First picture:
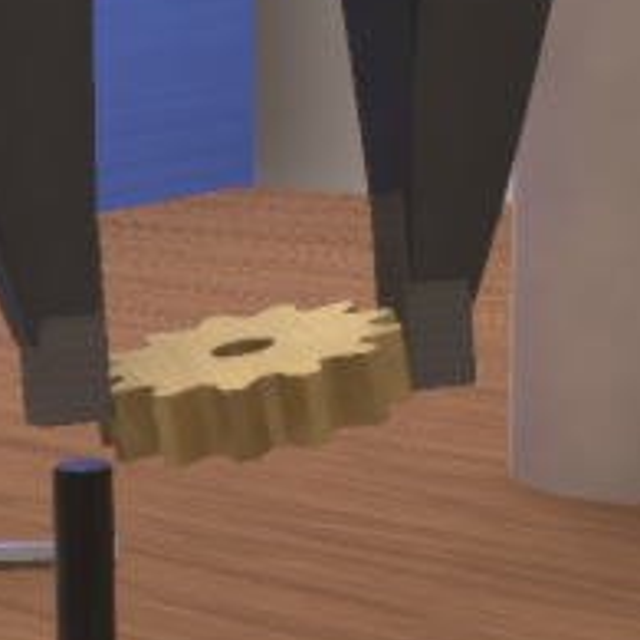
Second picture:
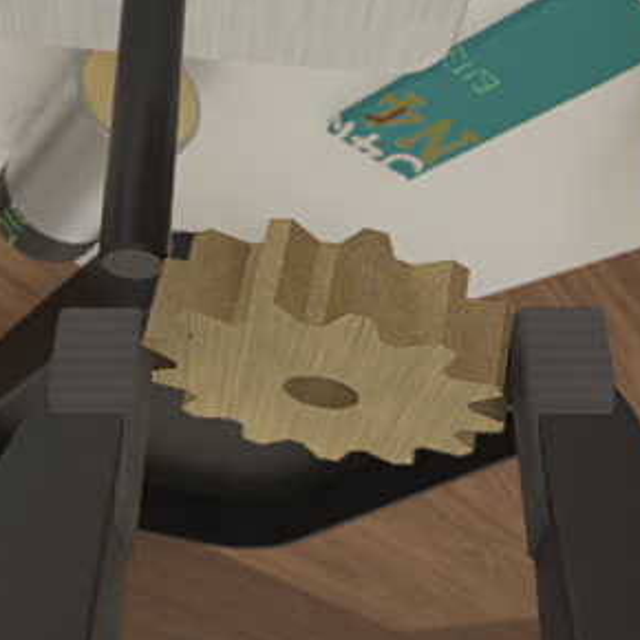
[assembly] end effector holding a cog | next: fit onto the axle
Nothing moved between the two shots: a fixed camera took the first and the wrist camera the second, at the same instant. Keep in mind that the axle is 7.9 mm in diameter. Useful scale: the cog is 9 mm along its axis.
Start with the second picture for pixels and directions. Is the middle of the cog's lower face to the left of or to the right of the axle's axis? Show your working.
Leading end at (335, 316), axle at (133, 264)
Gap along the axis ≈ 4.8 mm
Pushed straight on, it lands at (335, 276)
Its miss has a component of 202.7 px to the right
Scale that way ≈ 9.12 px/mm
Offset = 202.7 / 9.12 = 22.2 mm
Answer: Right
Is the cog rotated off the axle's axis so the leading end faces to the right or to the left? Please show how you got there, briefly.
Leading end at (335, 316)
10 mm back along its center line: (319, 399)
If it were straight, that would be at (335, 400)
The difference has a component of 16.2 px to the left
At about 9.45 px/mm, that's 16.2 / 9.45 = 1.7 mm
Its rear end leans asin(1.7 / 10) = 10° that way, so its leading end points to the right
Answer: Right
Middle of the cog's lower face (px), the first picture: (254, 416)
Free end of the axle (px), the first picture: (82, 464)
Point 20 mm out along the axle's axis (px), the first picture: (79, 312)
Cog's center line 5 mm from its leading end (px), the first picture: (247, 379)
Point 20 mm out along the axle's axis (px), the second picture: (119, 436)
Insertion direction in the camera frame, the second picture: [0.01, -0.90, 0.44]
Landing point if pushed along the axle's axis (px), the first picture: (254, 453)
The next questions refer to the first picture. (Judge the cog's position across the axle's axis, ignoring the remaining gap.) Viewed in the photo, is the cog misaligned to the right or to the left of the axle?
Right
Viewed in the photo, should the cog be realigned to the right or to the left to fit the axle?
Left
